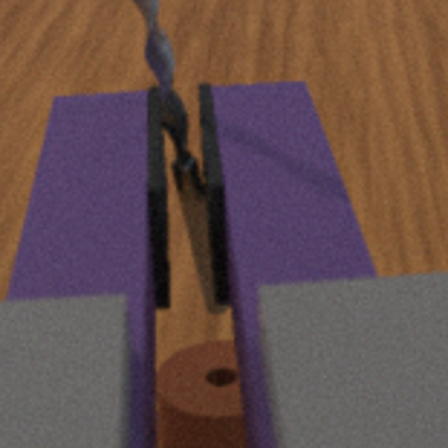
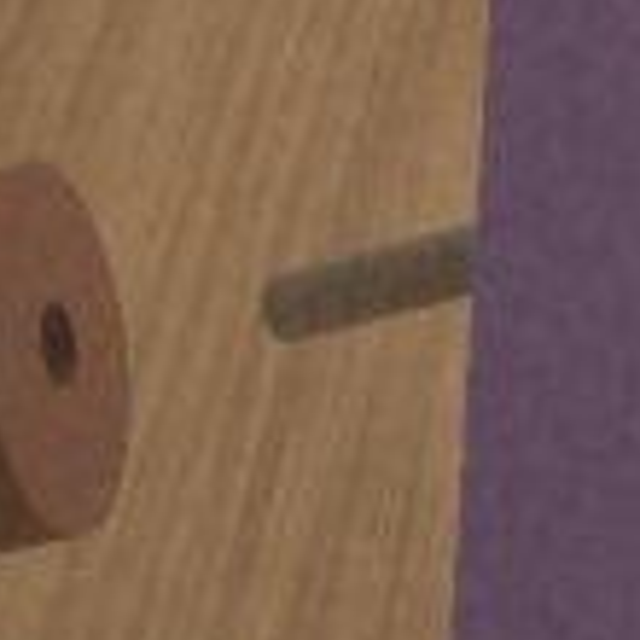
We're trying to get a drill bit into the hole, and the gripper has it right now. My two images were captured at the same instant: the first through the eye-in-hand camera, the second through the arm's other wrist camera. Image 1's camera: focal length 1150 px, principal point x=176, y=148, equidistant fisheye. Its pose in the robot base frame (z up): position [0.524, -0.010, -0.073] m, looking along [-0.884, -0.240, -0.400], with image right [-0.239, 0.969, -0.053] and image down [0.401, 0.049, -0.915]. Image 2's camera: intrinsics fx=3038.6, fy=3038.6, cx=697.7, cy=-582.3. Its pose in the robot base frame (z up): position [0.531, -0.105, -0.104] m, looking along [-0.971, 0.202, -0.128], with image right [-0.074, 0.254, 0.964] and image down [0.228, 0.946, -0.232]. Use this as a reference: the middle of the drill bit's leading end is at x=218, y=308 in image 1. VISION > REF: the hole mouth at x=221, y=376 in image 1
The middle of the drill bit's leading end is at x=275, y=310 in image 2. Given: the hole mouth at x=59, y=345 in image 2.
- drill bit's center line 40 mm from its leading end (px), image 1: x=153, y=32
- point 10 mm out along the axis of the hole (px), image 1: x=218, y=314
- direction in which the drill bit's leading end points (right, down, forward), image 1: [0.20, 0.85, 0.49]
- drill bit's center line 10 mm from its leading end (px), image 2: x=457, y=262
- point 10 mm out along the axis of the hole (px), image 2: x=251, y=306
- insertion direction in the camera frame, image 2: [-0.96, 0.23, 0.13]
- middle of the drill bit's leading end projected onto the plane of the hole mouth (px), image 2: x=56, y=355
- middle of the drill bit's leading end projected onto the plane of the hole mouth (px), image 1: x=221, y=379
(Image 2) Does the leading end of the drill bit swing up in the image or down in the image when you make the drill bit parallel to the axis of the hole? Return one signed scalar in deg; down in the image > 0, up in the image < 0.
-3
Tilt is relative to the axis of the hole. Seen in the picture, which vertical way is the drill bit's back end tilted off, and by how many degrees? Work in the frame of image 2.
Up, 3°
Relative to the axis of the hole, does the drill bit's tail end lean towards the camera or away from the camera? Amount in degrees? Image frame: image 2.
towards, 10 deg
